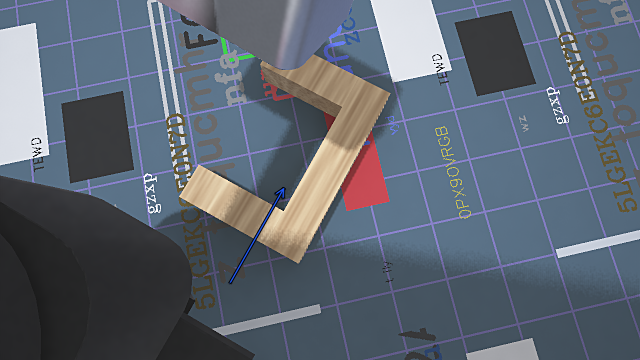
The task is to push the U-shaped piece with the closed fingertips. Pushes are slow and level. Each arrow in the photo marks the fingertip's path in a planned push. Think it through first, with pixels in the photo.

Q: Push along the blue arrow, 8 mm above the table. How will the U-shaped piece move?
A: Center of mass: [301, 155]
Path: [230, 282] to [283, 188]
The line of the push goes through the center of mass.
That leaves almost no lever to turn it.
Answer: It slides along with almost no turn.
